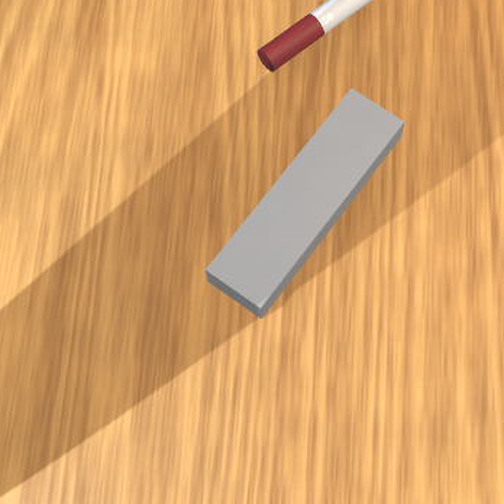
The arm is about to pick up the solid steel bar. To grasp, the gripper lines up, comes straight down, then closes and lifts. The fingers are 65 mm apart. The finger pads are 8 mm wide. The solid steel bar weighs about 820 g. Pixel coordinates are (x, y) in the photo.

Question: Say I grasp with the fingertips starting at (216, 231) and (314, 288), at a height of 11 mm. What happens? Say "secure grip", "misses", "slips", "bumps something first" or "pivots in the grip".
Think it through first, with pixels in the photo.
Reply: Way in: clear.
The fingers overlap it by 9 mm from their tips.
Width at the pads: 37 mm
Once gripped, the pads press on it head-on.
Weight: about 820 g
Center of mass: (307, 200), 44 mm horizontally from the middle of where it's gripped
That's more twist than the pads can resist.
Answer: pivots in the grip
